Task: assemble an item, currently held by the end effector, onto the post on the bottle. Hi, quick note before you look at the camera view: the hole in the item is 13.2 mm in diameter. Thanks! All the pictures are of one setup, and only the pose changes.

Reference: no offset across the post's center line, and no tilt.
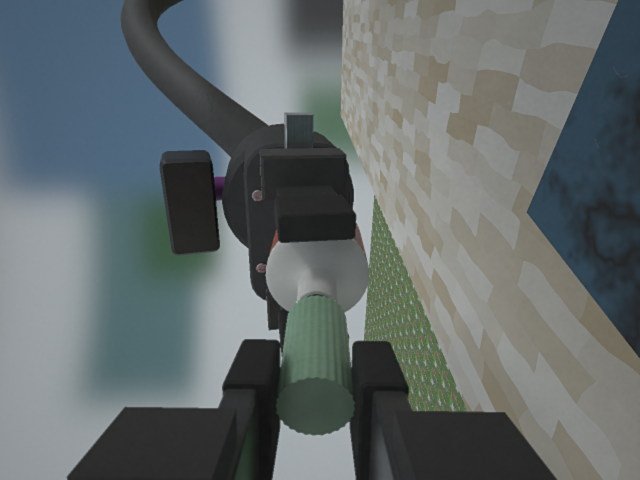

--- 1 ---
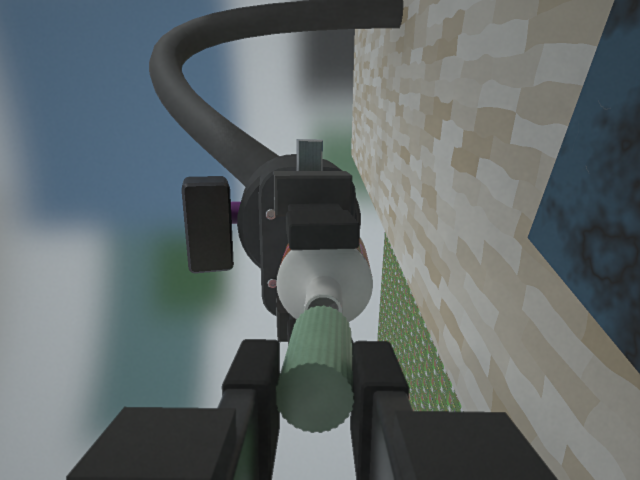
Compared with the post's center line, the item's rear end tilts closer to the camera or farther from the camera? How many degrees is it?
6° closer
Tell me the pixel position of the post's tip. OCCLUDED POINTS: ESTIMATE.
[323, 311]

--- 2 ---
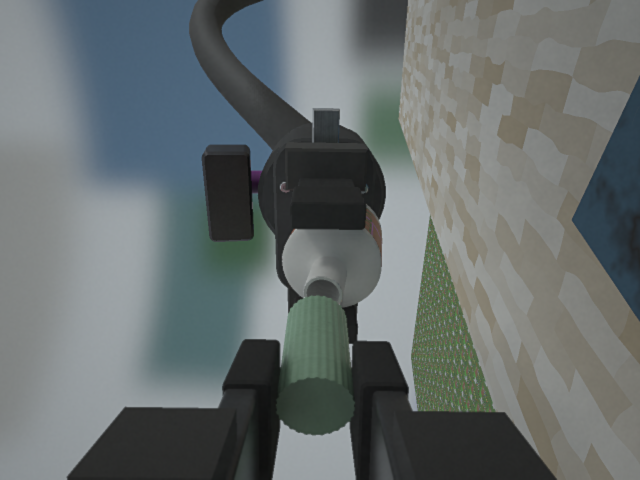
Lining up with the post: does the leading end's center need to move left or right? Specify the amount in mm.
0.4 mm left
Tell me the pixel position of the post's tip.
[322, 294]

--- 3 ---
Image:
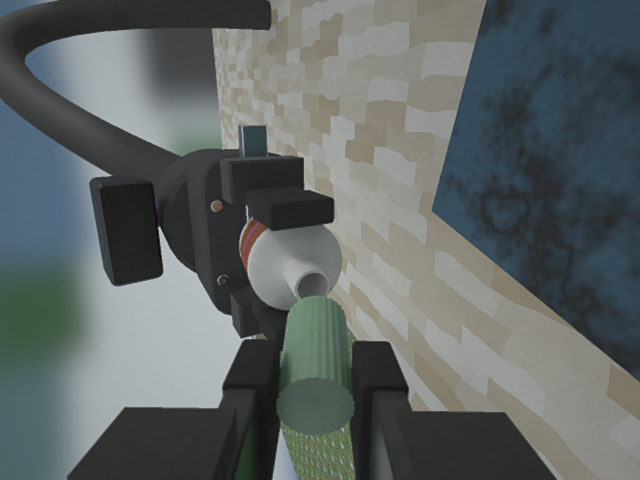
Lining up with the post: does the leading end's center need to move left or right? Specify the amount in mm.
3.8 mm right
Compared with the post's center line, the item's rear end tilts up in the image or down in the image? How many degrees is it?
7° down
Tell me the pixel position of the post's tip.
[312, 287]

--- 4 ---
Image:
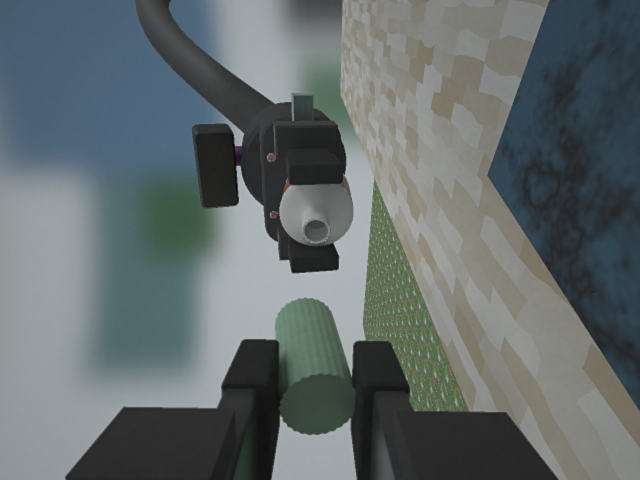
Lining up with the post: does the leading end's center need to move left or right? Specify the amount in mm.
2.6 mm right
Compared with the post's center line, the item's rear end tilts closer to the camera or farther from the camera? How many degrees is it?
6° closer
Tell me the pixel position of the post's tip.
[316, 230]

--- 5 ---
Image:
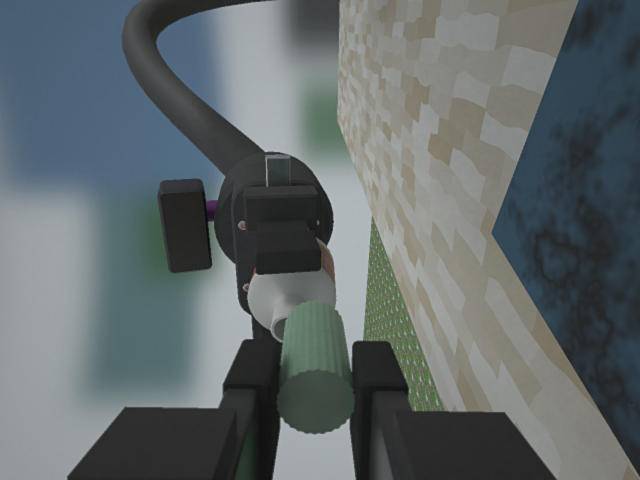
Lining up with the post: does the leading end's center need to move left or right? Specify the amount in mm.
8.2 mm left
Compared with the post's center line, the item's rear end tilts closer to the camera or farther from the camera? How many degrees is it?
6° closer
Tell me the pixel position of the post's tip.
[288, 330]
